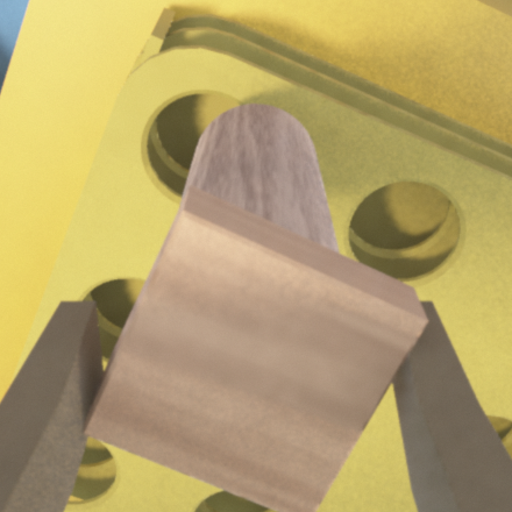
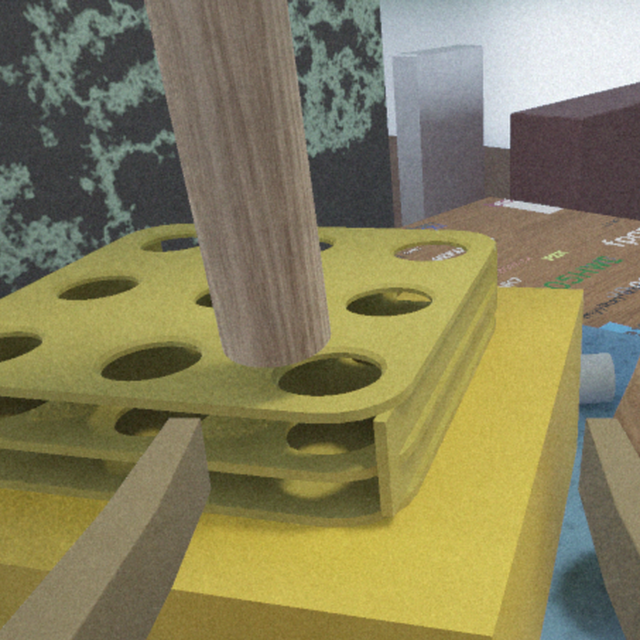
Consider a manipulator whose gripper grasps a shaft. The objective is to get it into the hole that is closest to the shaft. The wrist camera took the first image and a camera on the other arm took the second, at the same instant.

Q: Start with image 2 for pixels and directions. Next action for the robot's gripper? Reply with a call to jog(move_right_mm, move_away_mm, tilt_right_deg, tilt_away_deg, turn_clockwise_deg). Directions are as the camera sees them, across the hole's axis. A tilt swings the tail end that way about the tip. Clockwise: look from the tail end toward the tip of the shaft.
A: jog(12.0, 1.0, 1, 8, 0)
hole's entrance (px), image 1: (205, 152)
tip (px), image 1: (255, 164)
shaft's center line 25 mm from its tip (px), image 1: (254, 195)
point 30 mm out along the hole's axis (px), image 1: (194, 206)
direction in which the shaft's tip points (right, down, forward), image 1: [-0.02, -0.36, 0.93]
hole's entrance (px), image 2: (329, 369)
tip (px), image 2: (276, 337)
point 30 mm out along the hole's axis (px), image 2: (316, 256)
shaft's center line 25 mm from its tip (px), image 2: (260, 244)
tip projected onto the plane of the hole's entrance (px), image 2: (282, 377)
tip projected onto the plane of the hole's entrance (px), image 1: (256, 147)
